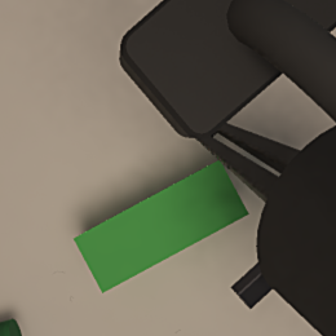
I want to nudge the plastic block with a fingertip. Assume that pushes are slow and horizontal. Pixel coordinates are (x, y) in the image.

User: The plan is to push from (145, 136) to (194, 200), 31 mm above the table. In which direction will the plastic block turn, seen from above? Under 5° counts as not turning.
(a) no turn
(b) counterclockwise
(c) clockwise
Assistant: c
